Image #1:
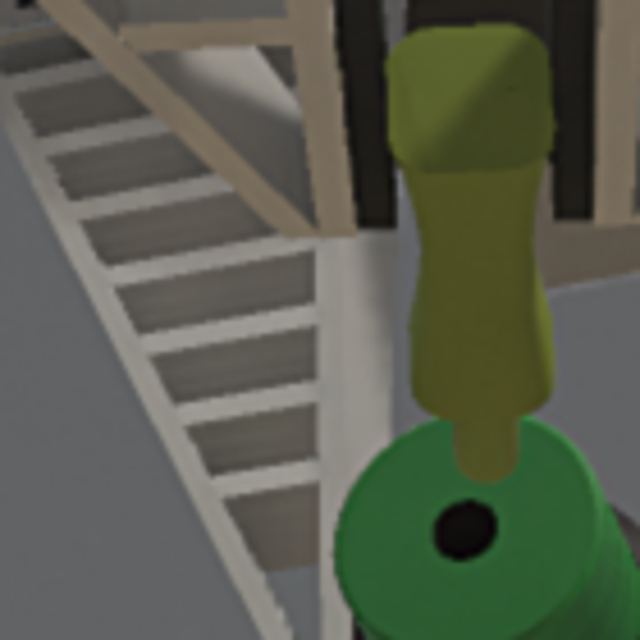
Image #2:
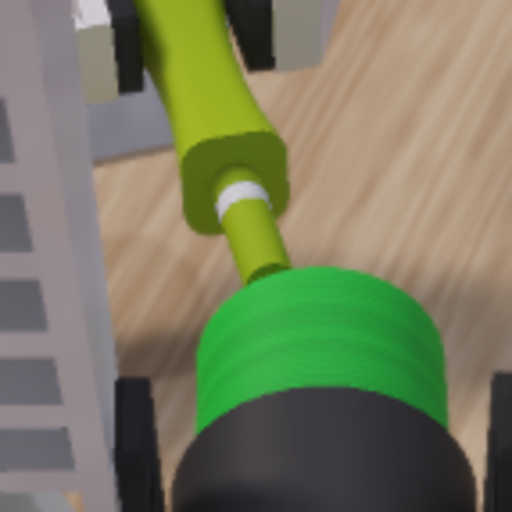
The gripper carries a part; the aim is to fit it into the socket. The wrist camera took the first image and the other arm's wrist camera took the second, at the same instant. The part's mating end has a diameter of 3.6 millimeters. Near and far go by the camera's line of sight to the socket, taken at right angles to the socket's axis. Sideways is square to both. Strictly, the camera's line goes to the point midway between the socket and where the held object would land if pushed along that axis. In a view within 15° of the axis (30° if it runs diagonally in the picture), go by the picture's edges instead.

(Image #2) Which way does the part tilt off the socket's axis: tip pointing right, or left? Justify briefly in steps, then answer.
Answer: Tip at [270, 284]
30 mm back along its center line: [174, 10]
If it were straight, that would be at [268, 9]
The difference has a component of 93.8 px left
At about 13.68 px/mm, that's 93.8 / 13.68 = 6.9 mm
Its tail end leans asin(6.9 / 30) = 13° that way, so its tip points right
So: Right

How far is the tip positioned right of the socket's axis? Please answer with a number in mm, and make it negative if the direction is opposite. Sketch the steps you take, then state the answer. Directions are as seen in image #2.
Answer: Tip at [270, 284], socket at [321, 363]
Gap along the axis ≈ 7.7 mm
Pushed straight in, it lands at [271, 363]
Its miss has a component of 50.1 px left
Scale that way ≈ 15.3 px/mm
Offset = 50.1 / 15.3 = 3.3 mm
So: -3.3

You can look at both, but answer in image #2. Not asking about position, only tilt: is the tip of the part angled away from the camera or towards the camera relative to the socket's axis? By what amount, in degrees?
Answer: 1° away
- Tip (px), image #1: [486, 456]
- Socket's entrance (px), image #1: [465, 530]
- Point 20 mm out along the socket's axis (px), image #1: [365, 353]
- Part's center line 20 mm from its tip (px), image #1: [476, 244]
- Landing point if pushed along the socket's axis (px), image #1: [520, 520]

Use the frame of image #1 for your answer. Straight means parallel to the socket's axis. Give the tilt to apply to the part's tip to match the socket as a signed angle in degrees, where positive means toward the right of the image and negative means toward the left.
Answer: +13°
